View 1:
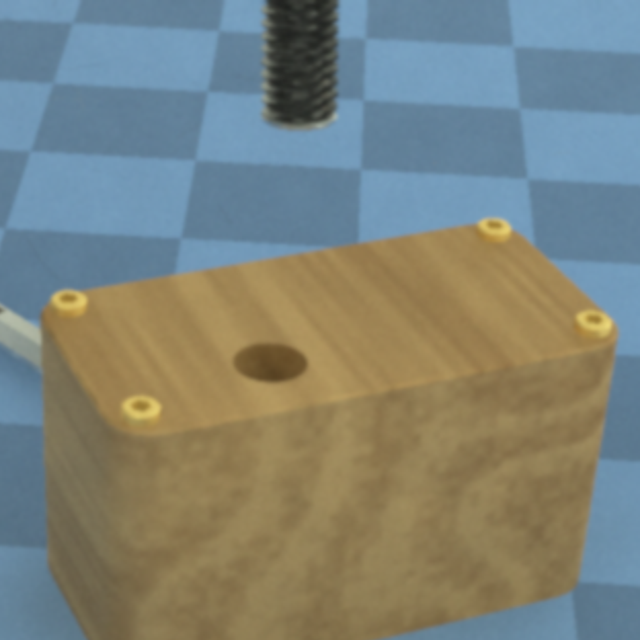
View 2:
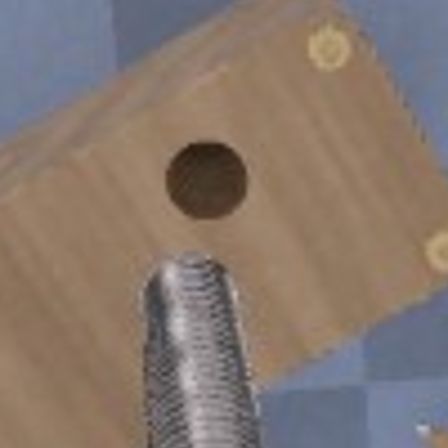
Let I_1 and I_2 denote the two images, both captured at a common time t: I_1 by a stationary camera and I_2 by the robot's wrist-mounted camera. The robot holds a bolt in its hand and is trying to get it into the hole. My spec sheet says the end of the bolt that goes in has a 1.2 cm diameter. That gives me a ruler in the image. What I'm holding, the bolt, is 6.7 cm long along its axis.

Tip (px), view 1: (299, 120)
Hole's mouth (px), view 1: (270, 362)
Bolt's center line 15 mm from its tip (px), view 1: (300, 21)
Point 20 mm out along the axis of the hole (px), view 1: (275, 253)
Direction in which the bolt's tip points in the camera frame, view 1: [0.01, 0.88, 0.47]
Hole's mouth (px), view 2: (207, 180)
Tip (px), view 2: (189, 295)
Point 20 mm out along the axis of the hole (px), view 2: (207, 219)
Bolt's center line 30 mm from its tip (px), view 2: (204, 432)
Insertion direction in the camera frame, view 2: [0.00, -0.27, 0.96]
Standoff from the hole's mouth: 41 mm
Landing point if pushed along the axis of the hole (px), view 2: (191, 202)
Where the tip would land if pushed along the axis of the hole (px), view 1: (287, 353)
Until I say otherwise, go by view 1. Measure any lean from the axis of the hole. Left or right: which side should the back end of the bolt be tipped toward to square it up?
Right
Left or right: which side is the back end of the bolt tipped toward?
Left
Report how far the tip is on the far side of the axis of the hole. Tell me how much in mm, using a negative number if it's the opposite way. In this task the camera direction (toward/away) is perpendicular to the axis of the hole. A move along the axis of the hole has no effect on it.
3
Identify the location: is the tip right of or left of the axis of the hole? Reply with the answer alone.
Right
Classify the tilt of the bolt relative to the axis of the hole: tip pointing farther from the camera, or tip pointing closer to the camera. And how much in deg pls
Closer, 8°
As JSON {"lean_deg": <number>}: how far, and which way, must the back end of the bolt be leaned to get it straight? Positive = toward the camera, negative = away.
{"lean_deg": 8}
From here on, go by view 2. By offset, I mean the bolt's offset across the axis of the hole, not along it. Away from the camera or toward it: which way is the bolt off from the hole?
away
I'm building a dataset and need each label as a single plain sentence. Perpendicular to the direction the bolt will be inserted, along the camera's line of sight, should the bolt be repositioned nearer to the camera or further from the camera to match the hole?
It should be repositioned nearer to the camera.
